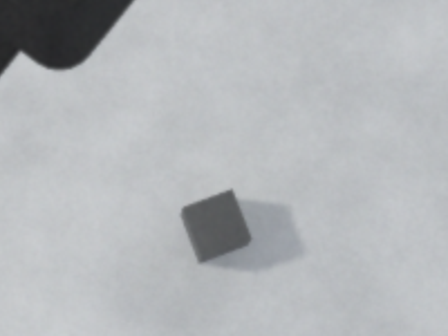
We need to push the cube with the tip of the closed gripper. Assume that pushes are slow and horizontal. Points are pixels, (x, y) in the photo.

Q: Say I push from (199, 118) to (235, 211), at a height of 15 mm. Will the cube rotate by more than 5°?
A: Yes.
